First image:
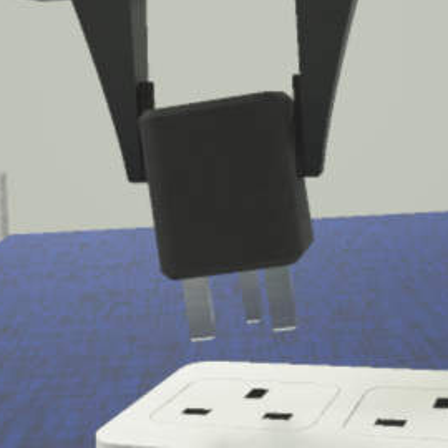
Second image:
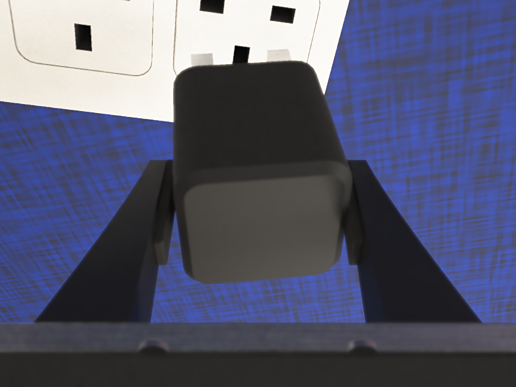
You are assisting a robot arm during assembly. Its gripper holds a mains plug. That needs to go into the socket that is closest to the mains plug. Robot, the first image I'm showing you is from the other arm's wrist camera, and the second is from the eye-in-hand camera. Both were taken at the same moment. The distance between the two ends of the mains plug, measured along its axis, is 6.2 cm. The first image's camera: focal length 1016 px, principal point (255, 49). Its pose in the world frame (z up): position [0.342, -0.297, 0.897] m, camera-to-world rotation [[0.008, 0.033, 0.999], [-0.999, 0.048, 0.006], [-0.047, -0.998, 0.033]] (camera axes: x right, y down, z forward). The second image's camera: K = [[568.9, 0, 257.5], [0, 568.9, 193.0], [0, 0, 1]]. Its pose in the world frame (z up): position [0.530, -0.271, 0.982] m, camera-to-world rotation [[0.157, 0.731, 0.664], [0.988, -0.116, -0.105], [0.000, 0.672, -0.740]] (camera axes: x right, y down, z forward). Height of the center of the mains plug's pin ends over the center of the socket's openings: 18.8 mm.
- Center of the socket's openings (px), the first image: (248, 402)
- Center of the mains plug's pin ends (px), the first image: (251, 325)
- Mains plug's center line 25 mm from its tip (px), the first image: (237, 233)
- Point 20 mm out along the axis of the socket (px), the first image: (244, 326)
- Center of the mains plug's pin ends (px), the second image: (240, 84)
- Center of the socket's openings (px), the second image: (243, 37)
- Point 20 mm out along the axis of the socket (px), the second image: (242, 69)
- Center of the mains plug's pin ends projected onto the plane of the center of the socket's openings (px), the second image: (241, 54)
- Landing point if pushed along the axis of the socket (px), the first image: (254, 395)
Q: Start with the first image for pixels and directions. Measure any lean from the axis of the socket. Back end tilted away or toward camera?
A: away
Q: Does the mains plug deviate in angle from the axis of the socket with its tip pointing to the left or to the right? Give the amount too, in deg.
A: 6° right
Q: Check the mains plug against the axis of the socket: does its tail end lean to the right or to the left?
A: Left
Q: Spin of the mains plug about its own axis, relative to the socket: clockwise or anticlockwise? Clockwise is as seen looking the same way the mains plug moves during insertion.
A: Anticlockwise
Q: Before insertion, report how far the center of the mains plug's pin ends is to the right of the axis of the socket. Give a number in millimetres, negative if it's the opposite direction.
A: 1.8
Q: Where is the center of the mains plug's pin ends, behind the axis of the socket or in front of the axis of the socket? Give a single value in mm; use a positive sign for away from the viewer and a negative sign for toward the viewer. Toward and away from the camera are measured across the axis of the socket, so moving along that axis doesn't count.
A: 5.6
